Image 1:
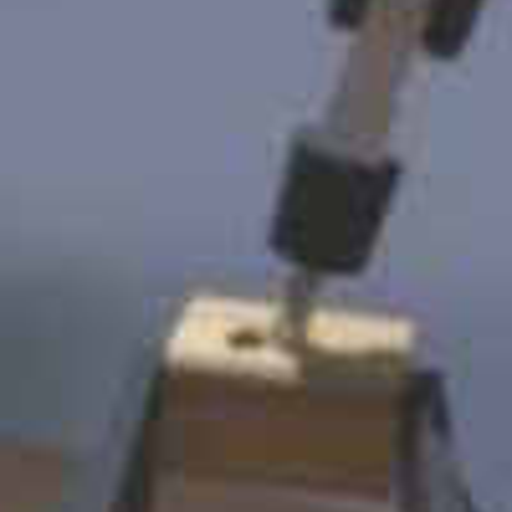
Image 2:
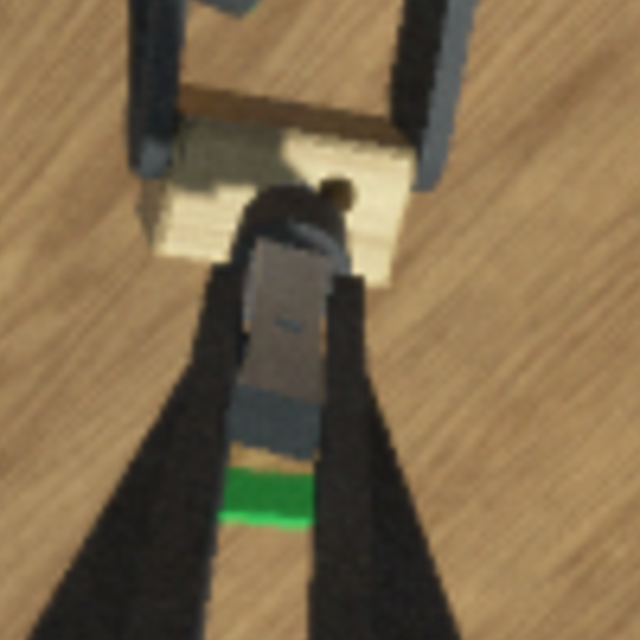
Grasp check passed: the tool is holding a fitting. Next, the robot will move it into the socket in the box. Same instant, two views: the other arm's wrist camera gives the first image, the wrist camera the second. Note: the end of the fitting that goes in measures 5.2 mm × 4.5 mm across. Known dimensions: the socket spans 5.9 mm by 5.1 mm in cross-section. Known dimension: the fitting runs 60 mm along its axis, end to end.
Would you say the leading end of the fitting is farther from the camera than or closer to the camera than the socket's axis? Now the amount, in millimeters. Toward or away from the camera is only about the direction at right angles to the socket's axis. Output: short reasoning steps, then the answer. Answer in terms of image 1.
Image 1: tip at (286, 338), socket at (246, 339)
Image 2: tip at (296, 195), socket at (334, 196)
Let g be the gap along the axis, d the offset away from image 1's camera, and s the offset to the right in image 1
s ≈ 4.6 mm
In image 1 it looks 0.4 mm out along the axis: 0.88 g + 0.48 d - 0.01 s = 0.4
In image 2 it looks -3.4 mm across the axis (right is positive): -0.63 d - 0.78 s = -3.4
Solving: g = 0.7 mm, d = -0.3 mm
Answer: Closer, 0.3 mm
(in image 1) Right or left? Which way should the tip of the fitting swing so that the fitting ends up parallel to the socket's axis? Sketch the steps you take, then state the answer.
Tip at (286, 338)
30 mm back along its center line: (365, 105)
If it were straight, that would be at (300, 97)
The difference has a component of 65.0 px right
At about 9.09 px/mm, that's 65.0 / 9.09 = 7.2 mm
Its back end leans asin(7.2 / 30) = 14° that way, so its tip points left
Answer: Right
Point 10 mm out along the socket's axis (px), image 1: (250, 263)
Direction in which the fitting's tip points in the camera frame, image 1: [-0.28, 0.88, 0.39]
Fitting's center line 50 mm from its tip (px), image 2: (278, 374)
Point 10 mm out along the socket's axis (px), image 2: (355, 224)
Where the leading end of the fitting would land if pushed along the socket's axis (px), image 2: (295, 193)
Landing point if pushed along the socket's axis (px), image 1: (286, 343)
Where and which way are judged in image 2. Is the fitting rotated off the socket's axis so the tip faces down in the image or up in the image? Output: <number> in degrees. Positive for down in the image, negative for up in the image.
-1
